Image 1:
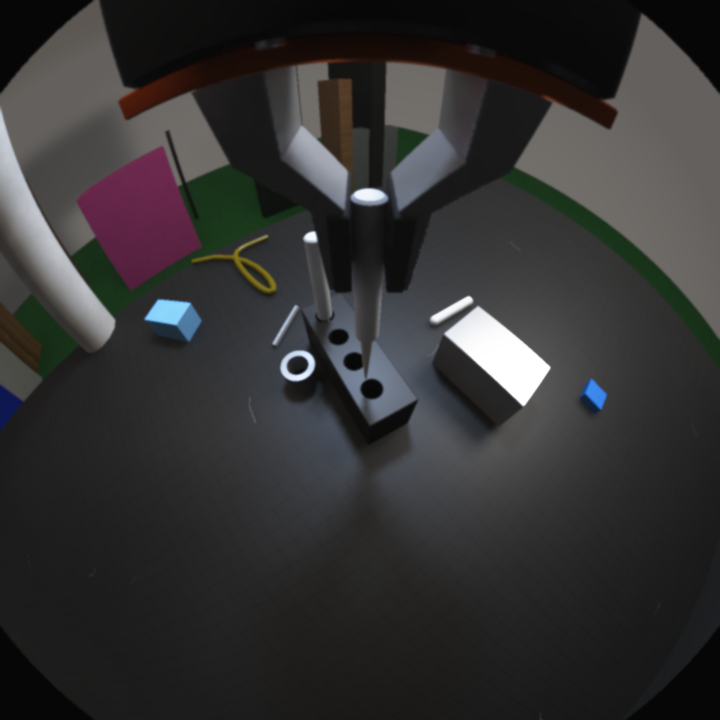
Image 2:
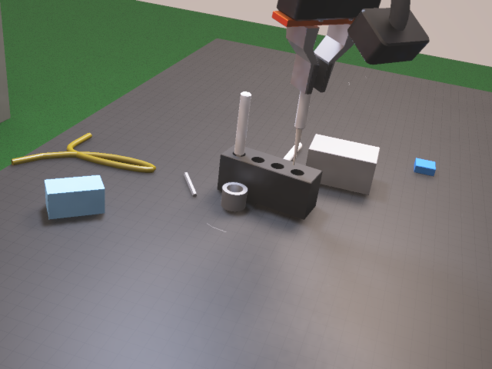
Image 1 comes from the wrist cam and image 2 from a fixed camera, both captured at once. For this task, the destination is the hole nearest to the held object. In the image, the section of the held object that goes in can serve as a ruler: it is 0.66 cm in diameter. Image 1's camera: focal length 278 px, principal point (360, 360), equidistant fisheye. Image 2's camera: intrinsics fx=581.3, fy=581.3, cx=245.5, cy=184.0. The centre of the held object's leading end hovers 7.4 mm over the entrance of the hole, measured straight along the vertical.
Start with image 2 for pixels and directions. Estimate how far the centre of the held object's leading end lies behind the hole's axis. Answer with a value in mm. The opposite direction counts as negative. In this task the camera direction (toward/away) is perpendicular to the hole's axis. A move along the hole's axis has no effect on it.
0.0
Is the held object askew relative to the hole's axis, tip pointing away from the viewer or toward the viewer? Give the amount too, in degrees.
0°
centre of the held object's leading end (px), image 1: (365, 377)
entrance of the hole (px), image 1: (371, 388)
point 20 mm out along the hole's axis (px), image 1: (373, 371)
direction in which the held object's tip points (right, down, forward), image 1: [0.01, 0.53, 0.85]
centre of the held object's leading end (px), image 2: (293, 164)
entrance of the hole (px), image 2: (297, 172)
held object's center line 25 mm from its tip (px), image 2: (297, 141)
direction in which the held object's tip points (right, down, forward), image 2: [-0.11, 0.87, 0.48]
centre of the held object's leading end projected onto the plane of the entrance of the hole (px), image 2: (292, 171)
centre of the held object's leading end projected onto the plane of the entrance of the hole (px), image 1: (365, 383)
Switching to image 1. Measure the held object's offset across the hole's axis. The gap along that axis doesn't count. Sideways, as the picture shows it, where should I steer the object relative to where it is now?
Further right
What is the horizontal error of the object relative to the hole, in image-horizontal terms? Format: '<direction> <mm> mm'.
left 3.8 mm
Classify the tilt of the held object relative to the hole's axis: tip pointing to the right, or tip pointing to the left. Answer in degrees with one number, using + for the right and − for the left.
0
